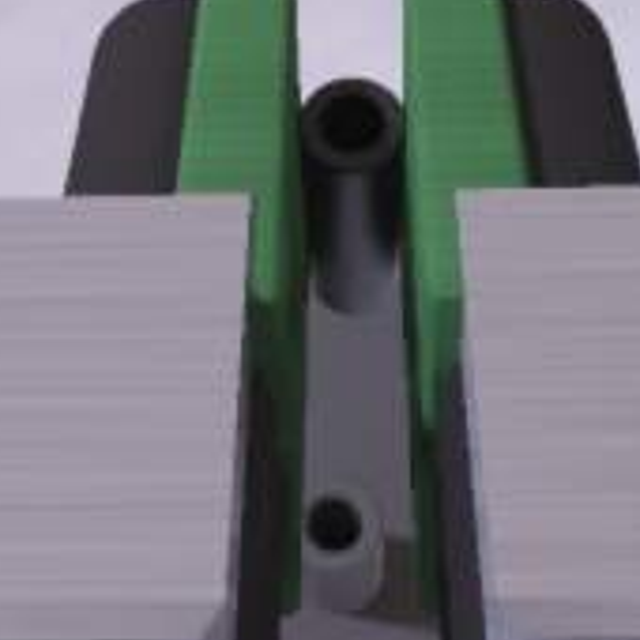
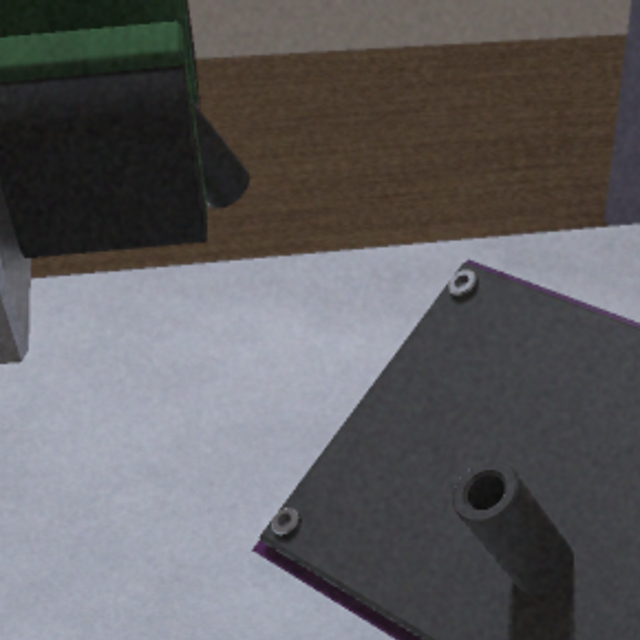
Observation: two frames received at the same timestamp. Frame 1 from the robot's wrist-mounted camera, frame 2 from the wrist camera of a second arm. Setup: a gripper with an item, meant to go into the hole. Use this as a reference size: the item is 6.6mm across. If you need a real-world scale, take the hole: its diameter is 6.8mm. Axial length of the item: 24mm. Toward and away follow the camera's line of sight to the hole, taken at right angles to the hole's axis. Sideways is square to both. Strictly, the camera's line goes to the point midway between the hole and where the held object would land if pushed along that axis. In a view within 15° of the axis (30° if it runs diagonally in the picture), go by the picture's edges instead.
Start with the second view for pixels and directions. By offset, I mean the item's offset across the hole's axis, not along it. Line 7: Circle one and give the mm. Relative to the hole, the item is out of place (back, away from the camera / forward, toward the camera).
Forward, toward the camera, 2 mm
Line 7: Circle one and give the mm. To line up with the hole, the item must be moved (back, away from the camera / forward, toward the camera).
Back, away from the camera, 2 mm
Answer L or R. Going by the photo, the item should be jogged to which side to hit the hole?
R
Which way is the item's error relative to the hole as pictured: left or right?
Left
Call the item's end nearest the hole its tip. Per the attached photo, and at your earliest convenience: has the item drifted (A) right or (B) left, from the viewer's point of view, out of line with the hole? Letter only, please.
B
